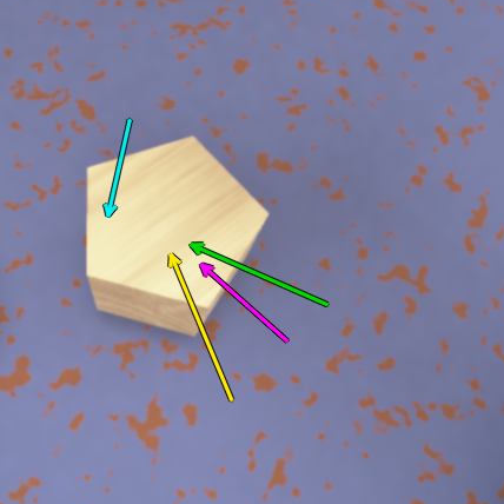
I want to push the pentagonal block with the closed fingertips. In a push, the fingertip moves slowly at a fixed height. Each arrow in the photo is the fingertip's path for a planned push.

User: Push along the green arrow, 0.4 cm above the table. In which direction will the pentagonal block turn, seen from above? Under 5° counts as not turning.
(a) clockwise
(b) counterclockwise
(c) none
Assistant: b
